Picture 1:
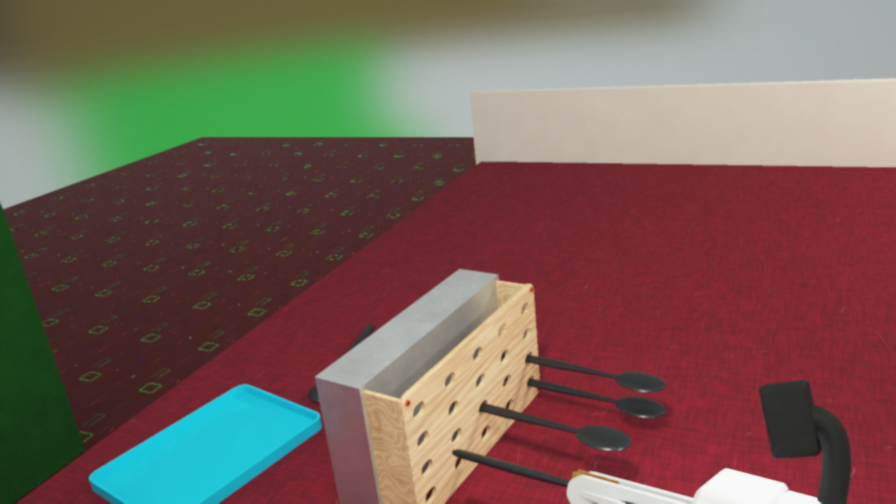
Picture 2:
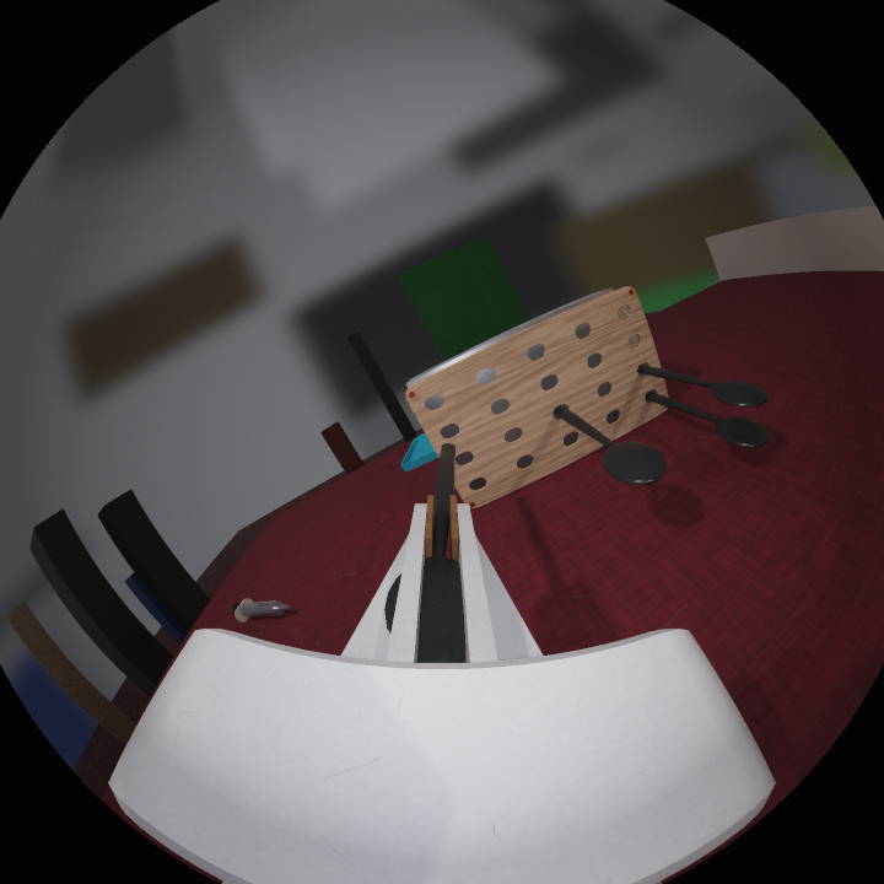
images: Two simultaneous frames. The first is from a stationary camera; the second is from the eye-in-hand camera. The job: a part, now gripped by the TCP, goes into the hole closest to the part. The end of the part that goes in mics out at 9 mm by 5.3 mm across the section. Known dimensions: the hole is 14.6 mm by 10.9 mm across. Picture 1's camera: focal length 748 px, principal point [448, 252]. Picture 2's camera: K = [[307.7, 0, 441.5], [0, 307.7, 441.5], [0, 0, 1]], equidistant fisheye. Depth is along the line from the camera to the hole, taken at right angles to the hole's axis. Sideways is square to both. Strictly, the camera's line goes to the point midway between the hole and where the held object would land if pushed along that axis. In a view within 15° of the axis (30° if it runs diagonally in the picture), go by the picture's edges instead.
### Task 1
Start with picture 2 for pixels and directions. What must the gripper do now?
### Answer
Roll the part 27° counterclockwise, as seen from its back end. Then guide it straight in.
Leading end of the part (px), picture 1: [453, 451]
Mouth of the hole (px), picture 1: [423, 439]
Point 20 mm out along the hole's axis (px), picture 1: [446, 446]
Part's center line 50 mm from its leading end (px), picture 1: [517, 469]
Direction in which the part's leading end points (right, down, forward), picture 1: [-0.83, -0.09, 0.55]
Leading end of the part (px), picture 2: [448, 445]
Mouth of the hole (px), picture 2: [450, 431]
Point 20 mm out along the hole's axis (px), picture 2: [450, 439]
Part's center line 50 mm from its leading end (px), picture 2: [445, 475]
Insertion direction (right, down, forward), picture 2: [0.01, -0.31, 0.95]
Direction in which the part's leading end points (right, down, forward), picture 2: [0.05, -0.29, 0.95]
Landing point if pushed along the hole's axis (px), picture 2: [448, 433]
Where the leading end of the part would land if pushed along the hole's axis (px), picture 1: [421, 442]

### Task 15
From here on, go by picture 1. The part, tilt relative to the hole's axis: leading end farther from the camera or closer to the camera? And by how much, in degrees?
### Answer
Farther, 2°

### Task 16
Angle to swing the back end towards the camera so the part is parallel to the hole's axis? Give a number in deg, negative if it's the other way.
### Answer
-2
